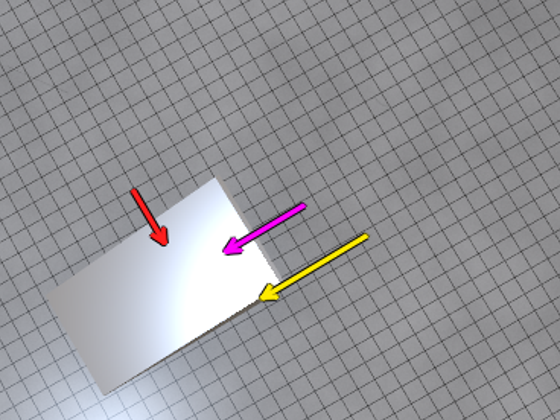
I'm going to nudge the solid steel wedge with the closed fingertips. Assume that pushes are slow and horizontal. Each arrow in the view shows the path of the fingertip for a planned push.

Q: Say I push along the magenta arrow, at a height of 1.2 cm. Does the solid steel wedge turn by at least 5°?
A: No
